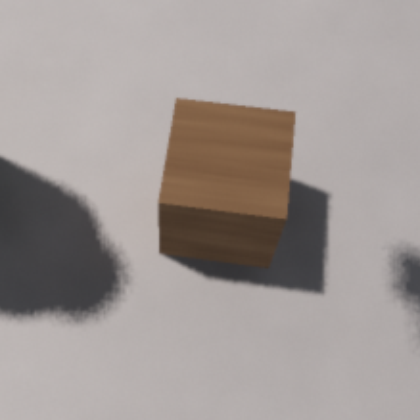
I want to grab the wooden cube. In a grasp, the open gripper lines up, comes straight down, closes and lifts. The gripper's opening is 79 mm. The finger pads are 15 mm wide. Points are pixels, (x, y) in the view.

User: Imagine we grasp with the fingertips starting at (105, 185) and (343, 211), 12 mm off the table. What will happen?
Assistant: It's held firmly, and lifts cleanly.
